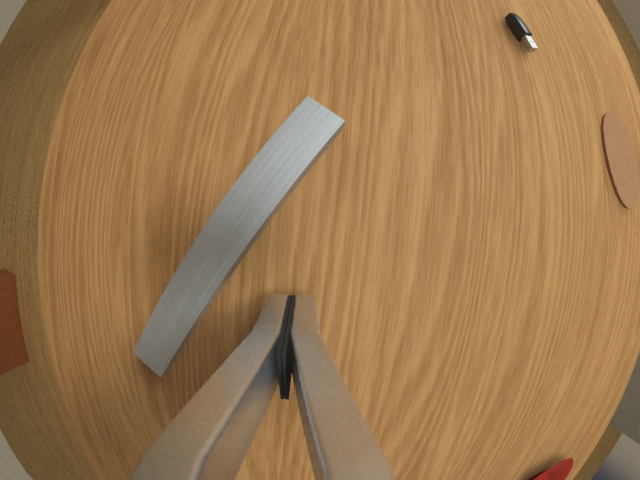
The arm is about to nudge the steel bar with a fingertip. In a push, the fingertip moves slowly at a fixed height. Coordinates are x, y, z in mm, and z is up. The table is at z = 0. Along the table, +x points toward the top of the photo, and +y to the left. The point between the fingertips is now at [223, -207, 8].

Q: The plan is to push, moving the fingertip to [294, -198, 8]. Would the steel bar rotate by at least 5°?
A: Yes

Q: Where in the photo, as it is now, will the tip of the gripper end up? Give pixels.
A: [272, 154]

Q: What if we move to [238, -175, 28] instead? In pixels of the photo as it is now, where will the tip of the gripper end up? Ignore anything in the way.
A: [205, 290]
